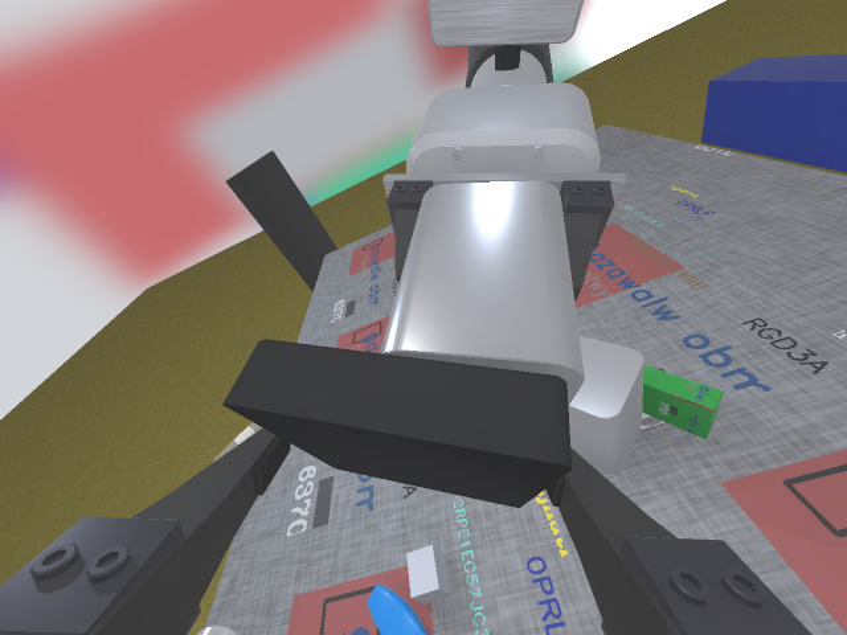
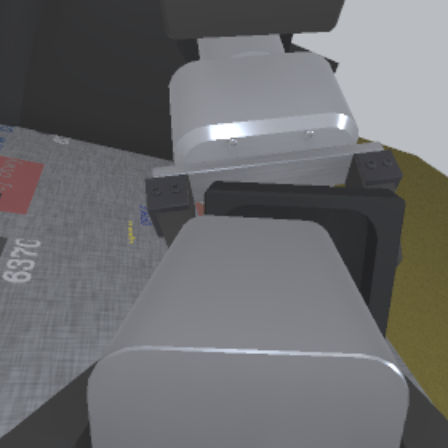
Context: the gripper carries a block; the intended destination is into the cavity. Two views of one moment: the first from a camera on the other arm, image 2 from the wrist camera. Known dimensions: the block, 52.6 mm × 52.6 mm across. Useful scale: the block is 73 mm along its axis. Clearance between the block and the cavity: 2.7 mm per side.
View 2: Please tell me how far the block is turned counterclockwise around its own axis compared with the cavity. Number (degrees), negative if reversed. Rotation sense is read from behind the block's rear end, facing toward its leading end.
-1

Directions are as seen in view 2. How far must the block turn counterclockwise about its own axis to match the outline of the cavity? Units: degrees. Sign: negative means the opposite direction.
1
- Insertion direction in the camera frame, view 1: [-0.20, 0.81, -0.55]
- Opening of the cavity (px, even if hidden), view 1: (423, 408)
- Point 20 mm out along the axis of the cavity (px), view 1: (435, 350)

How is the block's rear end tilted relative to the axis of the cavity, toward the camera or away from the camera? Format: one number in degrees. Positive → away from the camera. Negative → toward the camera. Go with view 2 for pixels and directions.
0
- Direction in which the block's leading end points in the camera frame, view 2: [-0.03, -0.30, 0.95]
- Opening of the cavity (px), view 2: (293, 282)
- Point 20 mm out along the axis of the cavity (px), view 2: (296, 309)
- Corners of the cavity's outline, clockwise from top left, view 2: (215, 203), (381, 210), (362, 352), (215, 346)
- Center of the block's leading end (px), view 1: (474, 398)
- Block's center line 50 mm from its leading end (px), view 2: (249, 386)
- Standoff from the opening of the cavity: 5.4 mm
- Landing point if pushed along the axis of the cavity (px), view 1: (472, 416)
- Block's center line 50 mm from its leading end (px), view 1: (484, 276)

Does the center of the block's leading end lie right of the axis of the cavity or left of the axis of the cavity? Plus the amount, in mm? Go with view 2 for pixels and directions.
Left, 14.8 mm

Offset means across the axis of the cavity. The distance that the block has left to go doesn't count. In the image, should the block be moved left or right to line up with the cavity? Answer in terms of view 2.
Right
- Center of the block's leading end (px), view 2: (253, 287)
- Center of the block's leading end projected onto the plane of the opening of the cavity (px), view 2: (253, 281)

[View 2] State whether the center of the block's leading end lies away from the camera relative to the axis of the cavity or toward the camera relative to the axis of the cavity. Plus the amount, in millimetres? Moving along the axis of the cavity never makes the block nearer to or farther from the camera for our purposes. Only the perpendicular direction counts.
Toward, 0.4 mm
